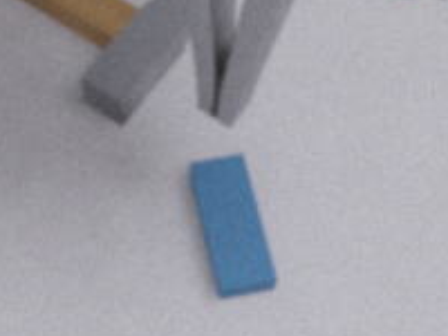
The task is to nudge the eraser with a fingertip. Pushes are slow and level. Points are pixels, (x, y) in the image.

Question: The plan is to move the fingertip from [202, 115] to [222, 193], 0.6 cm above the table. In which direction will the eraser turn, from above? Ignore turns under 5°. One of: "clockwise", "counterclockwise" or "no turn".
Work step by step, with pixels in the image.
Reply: In the image, it goes mostly down.
The center of mass is at [231, 225].
The push's line passes through the center of mass.
Pushing down, through the center of mass, slides it with almost no turn.
Answer: no turn
